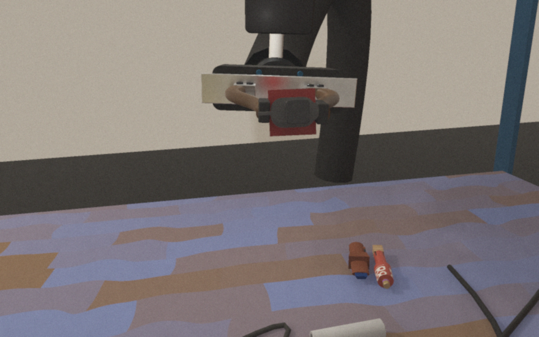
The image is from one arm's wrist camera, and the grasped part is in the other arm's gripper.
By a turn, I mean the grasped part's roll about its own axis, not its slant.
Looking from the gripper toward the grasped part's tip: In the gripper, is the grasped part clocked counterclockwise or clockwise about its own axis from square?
Clockwise
